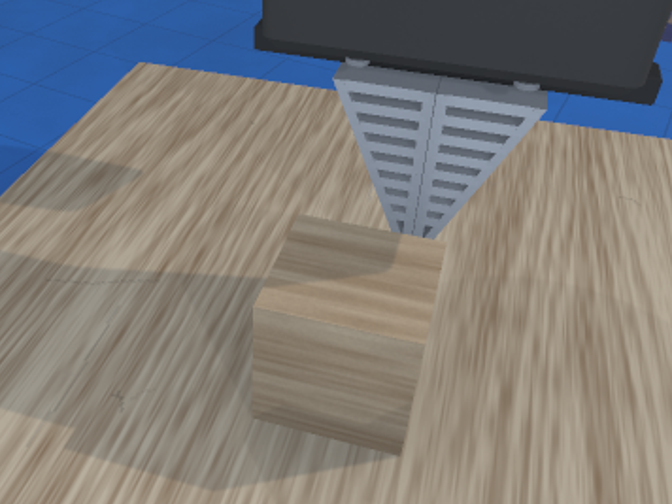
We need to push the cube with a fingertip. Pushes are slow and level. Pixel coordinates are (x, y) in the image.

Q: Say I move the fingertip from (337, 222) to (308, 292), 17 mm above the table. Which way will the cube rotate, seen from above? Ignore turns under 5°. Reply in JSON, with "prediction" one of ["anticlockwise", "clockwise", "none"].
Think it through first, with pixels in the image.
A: In the image, it goes mostly down.
The center of mass is at (347, 331).
The push's line passes left of the center of mass.
Pushing down, left of the center of mass, turns it counterclockwise.
Answer: {"prediction": "anticlockwise"}
